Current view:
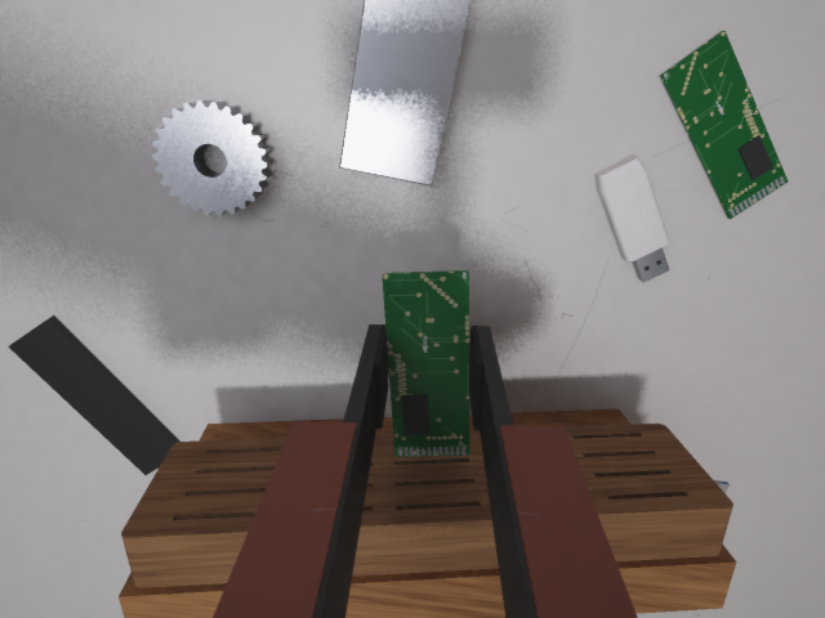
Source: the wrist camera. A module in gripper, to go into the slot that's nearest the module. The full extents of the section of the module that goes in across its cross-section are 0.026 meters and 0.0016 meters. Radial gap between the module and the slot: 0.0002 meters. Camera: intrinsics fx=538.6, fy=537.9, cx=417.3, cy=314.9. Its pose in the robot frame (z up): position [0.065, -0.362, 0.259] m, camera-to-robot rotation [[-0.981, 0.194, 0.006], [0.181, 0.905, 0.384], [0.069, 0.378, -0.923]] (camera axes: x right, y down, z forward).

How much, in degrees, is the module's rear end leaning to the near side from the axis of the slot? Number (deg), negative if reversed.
1
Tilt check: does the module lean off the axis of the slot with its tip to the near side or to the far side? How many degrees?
Far side, 1 deg
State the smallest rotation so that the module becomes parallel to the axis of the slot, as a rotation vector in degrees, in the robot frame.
[1, 0, -3]
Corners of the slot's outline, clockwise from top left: (394, 461), (468, 458), (469, 461), (394, 465)
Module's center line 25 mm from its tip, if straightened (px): (433, 392)
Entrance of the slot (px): (431, 461)
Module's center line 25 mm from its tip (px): (429, 393)
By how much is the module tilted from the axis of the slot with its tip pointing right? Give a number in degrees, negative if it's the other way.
2
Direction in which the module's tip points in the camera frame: [0.04, 0.92, 0.39]
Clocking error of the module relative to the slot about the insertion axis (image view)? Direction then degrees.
CW 5 deg
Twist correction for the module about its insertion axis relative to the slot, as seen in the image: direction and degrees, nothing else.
counterclockwise 5°
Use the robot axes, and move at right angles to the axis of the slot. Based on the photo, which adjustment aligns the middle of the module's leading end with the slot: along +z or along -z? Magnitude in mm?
+z, 0.1 mm
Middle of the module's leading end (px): (432, 454)
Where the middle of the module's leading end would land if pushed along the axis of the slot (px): (432, 461)
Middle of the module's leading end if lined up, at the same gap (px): (432, 455)
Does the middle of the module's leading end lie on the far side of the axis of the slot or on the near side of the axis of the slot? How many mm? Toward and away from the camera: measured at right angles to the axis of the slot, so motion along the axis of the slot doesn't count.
Far side, 0.1 mm
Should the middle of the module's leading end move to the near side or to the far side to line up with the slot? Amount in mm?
Near side, 0.1 mm
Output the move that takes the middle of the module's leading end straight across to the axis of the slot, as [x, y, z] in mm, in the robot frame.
[0.1, 0.0, 0.1]
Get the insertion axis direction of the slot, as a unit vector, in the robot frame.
[0.18, 0.98, 0.00]
